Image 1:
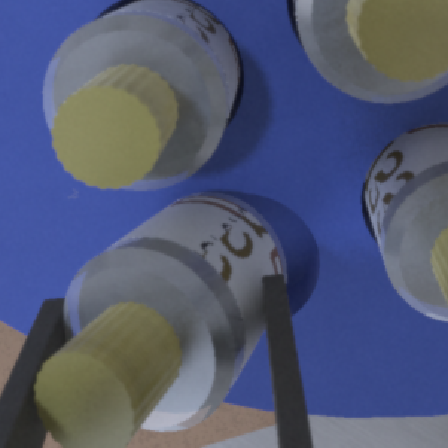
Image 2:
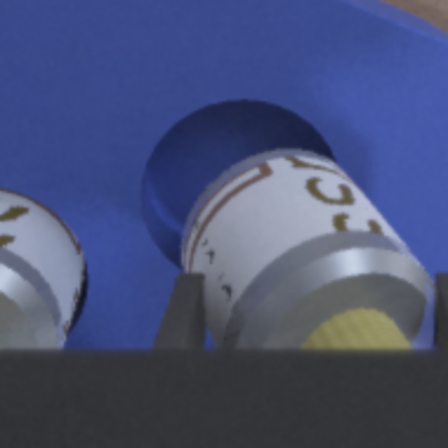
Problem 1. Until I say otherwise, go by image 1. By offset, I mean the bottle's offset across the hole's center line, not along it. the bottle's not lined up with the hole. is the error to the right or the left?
to the left
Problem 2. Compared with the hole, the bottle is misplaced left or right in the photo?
Left
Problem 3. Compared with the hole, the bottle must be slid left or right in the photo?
Right
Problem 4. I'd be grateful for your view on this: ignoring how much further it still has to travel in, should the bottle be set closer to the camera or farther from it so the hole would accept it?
farther
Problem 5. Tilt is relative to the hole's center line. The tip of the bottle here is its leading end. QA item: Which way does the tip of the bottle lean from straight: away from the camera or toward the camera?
The tip leans 4° away from the camera.
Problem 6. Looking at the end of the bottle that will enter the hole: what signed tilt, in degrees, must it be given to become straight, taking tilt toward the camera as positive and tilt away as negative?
4°
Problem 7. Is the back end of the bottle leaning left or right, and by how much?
Left, 17°
